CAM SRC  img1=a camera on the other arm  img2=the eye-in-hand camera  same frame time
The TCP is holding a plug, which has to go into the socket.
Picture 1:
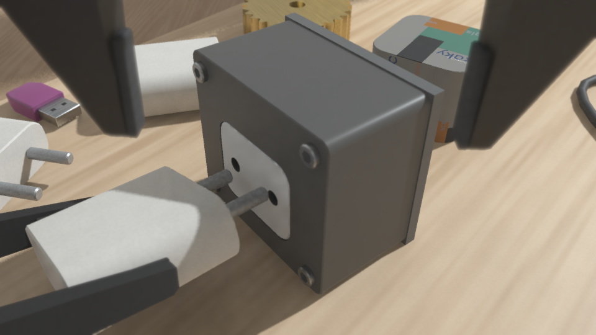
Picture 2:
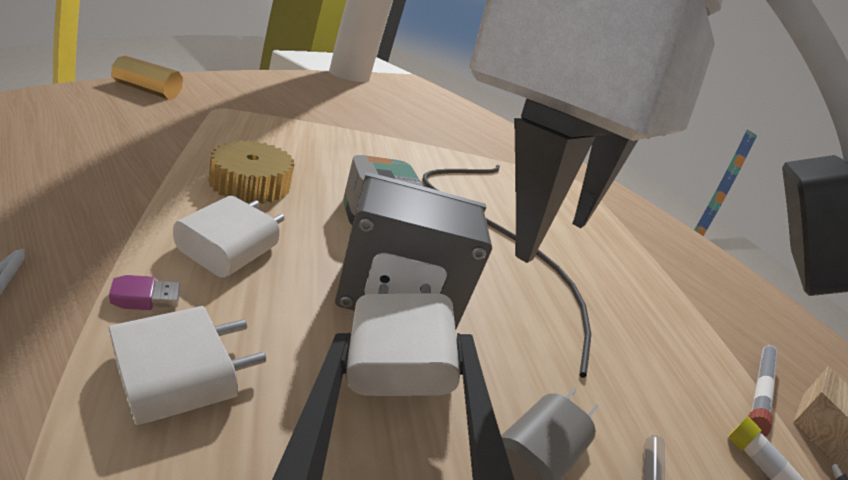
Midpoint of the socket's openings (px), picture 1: (253, 180)
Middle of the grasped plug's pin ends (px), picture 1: (246, 183)
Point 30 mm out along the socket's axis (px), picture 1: (160, 225)
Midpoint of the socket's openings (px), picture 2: (404, 284)
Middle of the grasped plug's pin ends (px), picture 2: (404, 287)
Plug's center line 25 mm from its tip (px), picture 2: (403, 323)
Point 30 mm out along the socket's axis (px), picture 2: (402, 328)
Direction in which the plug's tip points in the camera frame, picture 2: [-0.02, -0.52, 0.85]
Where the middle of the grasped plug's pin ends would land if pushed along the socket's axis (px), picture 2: (404, 283)
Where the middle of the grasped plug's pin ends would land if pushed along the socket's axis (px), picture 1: (253, 180)
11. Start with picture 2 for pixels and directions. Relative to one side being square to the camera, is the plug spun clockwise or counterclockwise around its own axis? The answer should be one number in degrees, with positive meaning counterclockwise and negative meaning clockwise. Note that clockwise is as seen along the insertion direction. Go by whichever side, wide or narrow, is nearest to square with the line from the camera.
2
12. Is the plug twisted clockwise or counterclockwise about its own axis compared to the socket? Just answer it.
Counterclockwise
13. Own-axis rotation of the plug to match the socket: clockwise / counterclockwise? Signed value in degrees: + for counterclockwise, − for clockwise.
-16
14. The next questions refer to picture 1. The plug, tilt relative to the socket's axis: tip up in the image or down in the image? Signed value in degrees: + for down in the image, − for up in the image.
0
